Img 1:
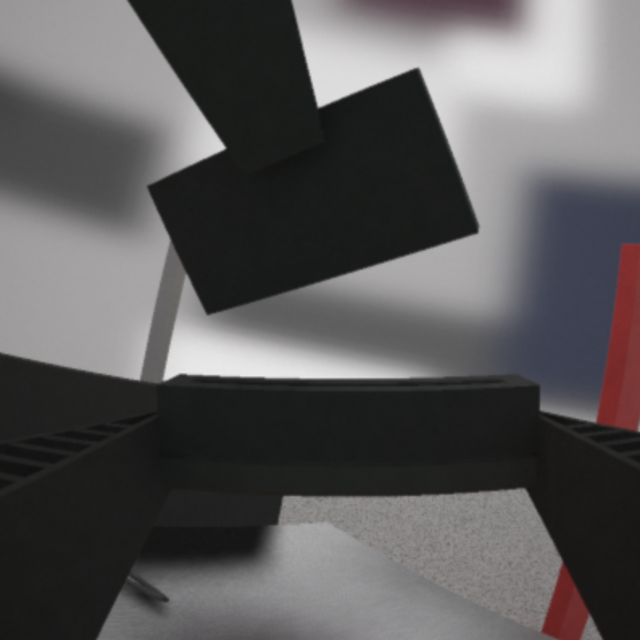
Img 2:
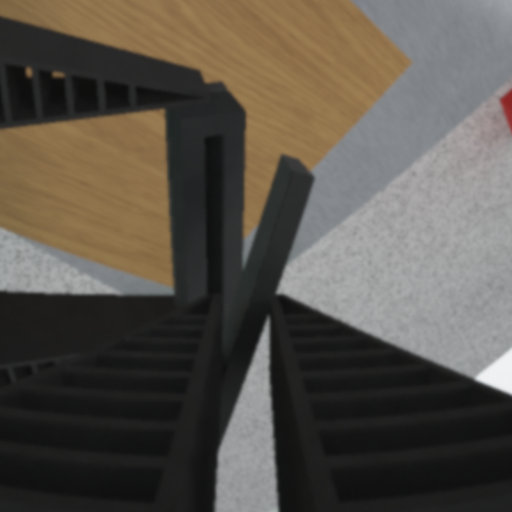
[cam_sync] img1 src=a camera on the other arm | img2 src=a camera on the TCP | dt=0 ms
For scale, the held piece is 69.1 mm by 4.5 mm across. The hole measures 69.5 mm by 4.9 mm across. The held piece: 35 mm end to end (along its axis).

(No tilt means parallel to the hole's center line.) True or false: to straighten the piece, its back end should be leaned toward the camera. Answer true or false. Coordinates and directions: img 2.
false
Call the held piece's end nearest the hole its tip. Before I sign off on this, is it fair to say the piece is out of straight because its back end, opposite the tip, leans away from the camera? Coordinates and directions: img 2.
No
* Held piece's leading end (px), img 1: x=331, y=276
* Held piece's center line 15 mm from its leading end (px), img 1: x=304, y=214
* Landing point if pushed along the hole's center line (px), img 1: x=331, y=382
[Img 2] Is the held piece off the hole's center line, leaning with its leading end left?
No
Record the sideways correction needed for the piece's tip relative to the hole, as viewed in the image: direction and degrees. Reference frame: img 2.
Left, 8°
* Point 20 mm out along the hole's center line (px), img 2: x=235, y=288
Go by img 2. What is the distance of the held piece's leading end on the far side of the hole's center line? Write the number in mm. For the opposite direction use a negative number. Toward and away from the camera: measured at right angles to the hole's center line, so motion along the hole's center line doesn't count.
-3.0
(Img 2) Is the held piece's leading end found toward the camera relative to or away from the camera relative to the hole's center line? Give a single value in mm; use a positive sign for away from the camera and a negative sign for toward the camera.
-3.0
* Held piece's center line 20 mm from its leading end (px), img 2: x=248, y=312
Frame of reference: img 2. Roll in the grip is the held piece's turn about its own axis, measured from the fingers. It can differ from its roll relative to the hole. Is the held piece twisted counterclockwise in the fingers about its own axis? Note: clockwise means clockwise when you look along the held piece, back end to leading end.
No
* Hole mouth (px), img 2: x=214, y=244
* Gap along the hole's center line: 23.9 mm
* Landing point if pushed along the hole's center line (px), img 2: x=221, y=232
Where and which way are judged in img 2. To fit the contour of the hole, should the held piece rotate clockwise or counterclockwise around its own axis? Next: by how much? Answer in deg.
Counterclockwise, 20 degrees
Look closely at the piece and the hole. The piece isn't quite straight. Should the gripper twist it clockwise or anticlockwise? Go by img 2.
anticlockwise
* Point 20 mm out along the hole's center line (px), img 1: x=348, y=293
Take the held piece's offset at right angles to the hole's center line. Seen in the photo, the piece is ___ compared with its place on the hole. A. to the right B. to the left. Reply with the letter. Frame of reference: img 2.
A
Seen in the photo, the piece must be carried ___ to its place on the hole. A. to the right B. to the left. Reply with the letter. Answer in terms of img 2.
B
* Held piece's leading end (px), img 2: x=247, y=284
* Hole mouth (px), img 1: x=348, y=384
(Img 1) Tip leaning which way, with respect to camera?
Away from the camera.
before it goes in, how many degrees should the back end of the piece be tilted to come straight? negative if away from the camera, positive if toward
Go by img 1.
-18°
